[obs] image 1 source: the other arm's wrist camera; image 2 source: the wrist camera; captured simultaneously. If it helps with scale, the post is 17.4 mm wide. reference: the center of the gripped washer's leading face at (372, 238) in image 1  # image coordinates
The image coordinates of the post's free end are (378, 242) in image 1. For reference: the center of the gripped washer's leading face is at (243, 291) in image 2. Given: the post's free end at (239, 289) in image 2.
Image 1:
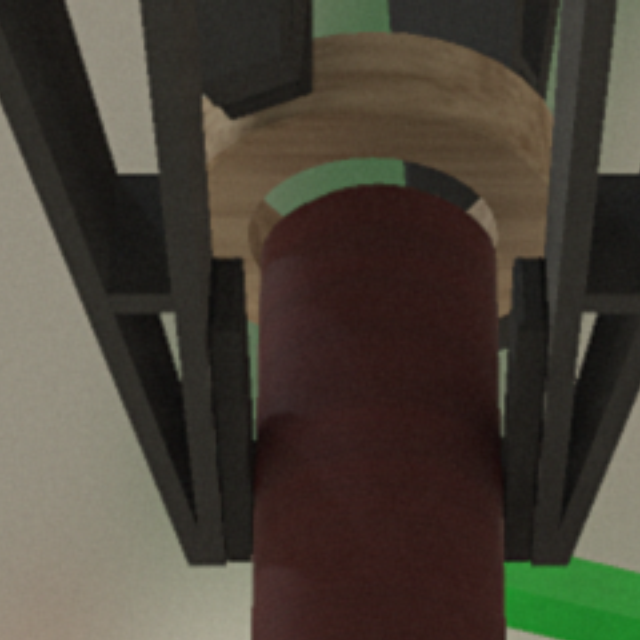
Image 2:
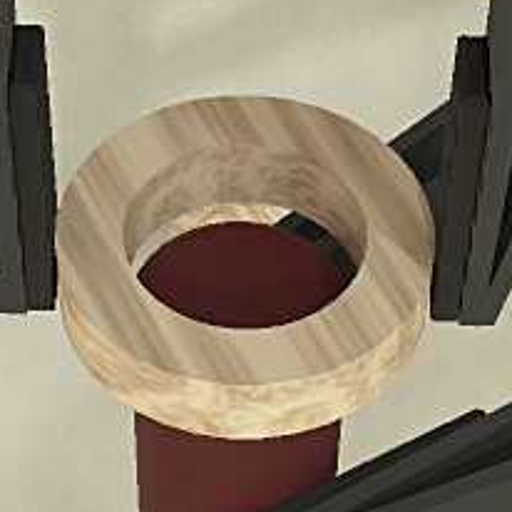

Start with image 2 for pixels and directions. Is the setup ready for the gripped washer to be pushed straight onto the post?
Yes. It's lined up and straight, so guide it straight on.
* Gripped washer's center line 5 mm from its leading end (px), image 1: (372, 184)
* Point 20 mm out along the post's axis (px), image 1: (378, 31)
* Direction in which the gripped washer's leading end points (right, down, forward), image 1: [0.00, 0.91, -0.42]
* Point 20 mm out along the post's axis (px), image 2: (242, 107)
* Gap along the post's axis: 0 mm
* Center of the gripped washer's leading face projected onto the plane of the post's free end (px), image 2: (243, 293)
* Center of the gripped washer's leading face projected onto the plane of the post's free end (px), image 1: (372, 241)
